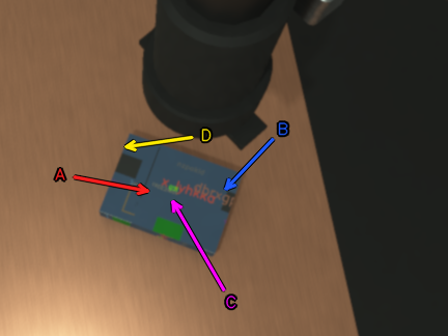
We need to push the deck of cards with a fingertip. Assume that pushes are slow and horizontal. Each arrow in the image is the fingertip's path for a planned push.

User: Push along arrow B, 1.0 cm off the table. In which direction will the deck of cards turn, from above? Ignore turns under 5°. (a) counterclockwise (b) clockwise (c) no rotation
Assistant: b
